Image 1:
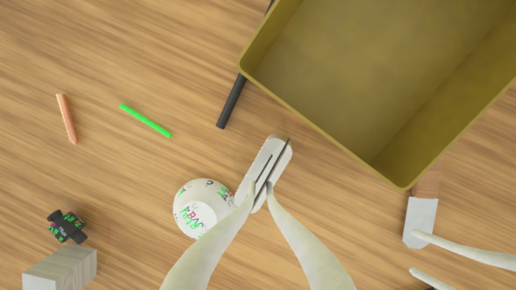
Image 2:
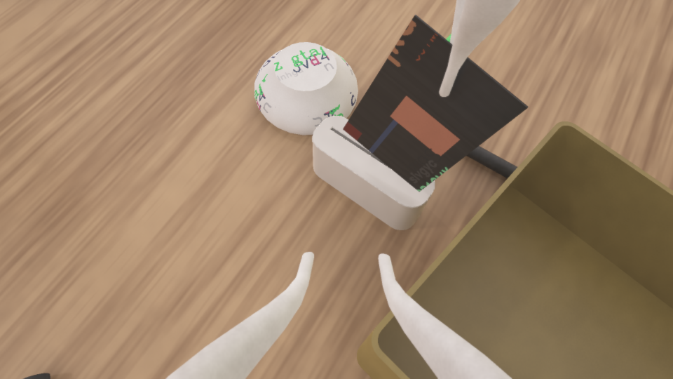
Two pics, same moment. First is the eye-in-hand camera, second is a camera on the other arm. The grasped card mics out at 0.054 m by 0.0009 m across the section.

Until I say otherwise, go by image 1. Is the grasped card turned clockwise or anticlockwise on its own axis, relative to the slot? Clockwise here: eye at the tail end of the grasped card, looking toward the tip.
anticlockwise
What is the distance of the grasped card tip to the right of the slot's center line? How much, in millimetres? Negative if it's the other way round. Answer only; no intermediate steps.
10.1
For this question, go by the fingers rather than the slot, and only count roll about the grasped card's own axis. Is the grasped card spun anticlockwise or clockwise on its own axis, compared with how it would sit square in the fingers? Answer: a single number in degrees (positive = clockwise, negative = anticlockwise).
28
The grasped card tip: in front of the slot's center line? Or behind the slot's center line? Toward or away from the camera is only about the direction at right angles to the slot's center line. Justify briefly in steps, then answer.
Image 1: tip at (269, 177), slot at (257, 179)
Image 2: tip at (381, 160), slot at (368, 152)
Let g be the gap along the axis, d the offset away from image 1's camera, and s the offset to the right in image 1
s ≈ 10.1 mm
In image 1 it looks -4.9 mm out along the axis: 0.33 g + 0.94 d - 0.07 s = -4.9
In image 2 it looks -2.8 mm out along the axis: 0.52 g + 0.15 d - 0.84 s = -2.8
Solving: g = 13.6 mm, d = -9.2 mm
Answer: in front
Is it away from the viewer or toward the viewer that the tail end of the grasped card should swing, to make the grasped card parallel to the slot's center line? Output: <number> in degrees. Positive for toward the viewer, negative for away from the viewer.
-15
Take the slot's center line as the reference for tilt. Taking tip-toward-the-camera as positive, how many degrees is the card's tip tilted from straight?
-15 degrees
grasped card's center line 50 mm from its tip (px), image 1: (266, 181)
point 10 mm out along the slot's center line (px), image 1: (256, 183)
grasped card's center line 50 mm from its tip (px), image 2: (425, 112)
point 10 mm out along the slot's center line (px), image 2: (370, 143)
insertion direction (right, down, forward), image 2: [-0.04, 0.43, 0.90]
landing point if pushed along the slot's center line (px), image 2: (378, 172)
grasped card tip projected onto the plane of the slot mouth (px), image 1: (270, 173)
